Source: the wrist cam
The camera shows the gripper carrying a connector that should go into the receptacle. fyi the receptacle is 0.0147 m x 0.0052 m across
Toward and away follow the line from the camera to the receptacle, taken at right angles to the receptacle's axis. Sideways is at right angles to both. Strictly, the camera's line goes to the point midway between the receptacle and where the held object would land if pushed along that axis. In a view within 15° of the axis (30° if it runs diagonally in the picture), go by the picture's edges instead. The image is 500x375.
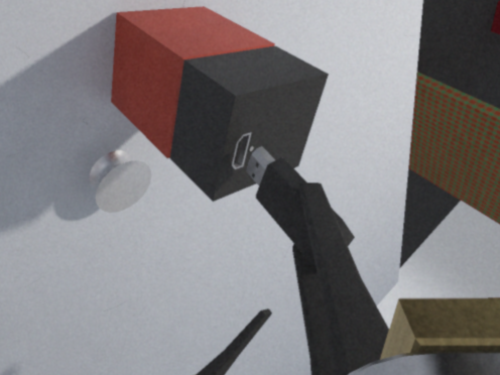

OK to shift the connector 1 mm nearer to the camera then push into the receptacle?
Not yet. Tilt the connector's back end 8° toward the top of the picture and 7° nearer to the camera, pivoting on its tip. Twist it 9° clockwise, as seen from its back end. Then make that move, and push it straight in.
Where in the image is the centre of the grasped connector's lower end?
(252, 160)
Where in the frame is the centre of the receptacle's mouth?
(240, 151)
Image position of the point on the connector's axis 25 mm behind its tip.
(297, 210)
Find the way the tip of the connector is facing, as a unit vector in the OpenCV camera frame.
[-0.56, -0.62, 0.55]
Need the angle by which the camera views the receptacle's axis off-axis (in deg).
57°
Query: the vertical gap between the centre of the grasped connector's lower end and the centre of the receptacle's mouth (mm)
6 mm
